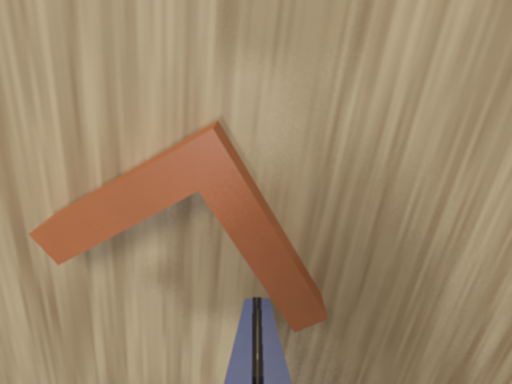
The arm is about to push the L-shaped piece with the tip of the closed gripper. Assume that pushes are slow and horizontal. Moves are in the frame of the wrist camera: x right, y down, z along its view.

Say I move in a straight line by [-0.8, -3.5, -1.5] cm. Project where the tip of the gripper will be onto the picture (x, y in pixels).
[235, 223]

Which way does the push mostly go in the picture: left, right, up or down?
up

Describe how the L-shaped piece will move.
It slides, and turns counterclockwise by about 15° (seen from above).
